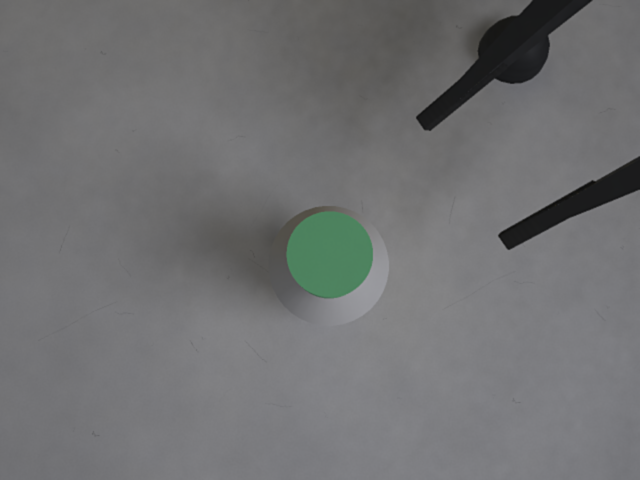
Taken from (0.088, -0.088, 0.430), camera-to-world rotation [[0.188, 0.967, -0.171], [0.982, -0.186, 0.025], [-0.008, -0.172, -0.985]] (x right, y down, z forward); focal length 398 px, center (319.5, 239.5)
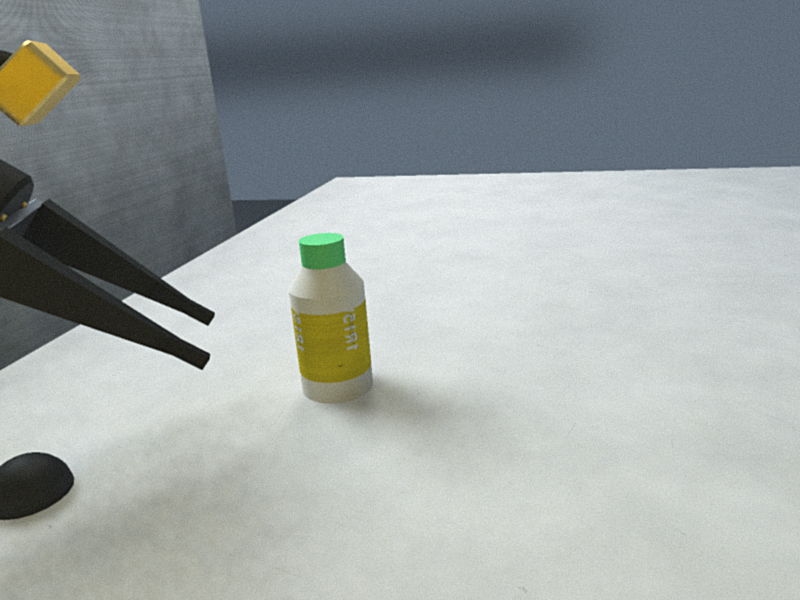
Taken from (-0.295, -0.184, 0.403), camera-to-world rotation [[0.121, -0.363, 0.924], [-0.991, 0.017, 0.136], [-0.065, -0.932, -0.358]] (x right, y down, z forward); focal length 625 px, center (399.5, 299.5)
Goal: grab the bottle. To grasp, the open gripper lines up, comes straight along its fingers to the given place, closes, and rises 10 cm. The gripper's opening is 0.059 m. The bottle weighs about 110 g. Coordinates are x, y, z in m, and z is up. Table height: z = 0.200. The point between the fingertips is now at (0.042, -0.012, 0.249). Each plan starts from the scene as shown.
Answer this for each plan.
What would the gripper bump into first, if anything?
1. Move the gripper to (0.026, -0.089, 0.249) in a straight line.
The bottle
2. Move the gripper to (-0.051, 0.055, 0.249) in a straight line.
Nothing
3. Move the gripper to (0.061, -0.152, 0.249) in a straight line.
The bottle
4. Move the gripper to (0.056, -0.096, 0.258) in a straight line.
The bottle
